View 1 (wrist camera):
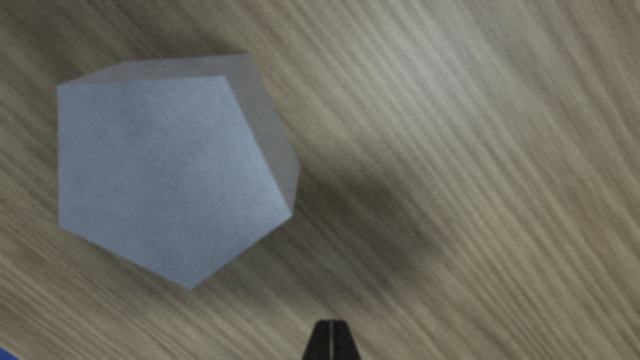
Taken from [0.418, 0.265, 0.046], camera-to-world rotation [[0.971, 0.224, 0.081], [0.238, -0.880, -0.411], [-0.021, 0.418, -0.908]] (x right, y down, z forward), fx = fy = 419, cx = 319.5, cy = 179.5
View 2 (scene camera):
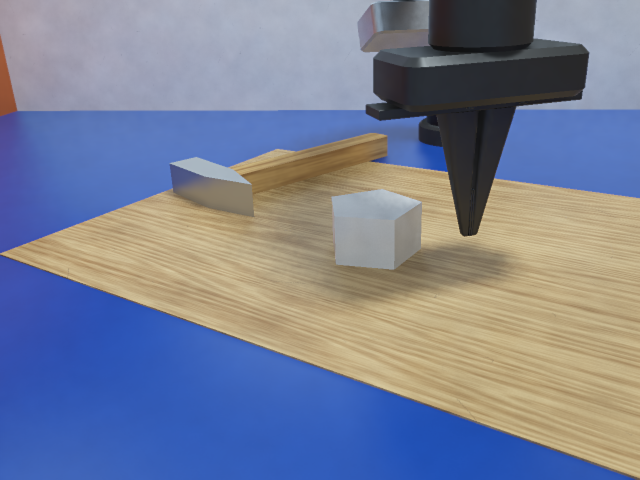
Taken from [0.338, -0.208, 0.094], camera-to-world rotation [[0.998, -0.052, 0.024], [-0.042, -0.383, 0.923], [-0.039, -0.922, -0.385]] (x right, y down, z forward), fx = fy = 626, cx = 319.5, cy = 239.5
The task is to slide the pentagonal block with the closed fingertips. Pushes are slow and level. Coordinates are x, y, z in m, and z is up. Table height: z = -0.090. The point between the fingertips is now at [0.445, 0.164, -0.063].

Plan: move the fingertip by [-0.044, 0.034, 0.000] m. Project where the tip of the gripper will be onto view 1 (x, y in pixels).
[218, 211]

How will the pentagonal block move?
It slides along with almost no turn.
